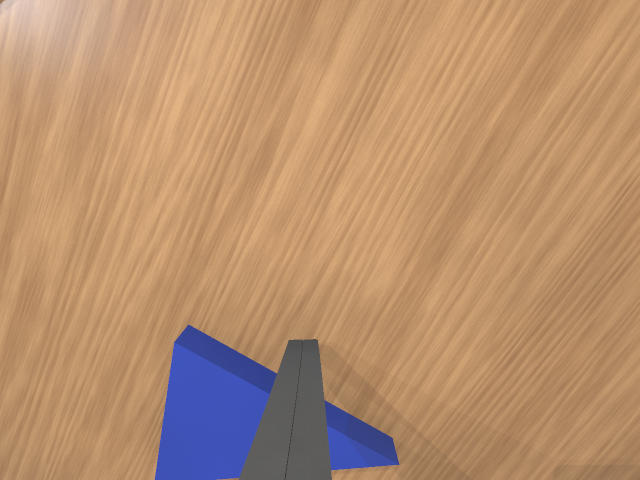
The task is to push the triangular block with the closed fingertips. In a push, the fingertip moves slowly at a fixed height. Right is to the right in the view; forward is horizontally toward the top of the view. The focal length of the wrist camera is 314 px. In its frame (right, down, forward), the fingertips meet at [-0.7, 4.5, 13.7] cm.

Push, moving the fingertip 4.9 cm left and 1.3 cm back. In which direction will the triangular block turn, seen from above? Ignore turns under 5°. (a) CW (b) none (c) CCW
c
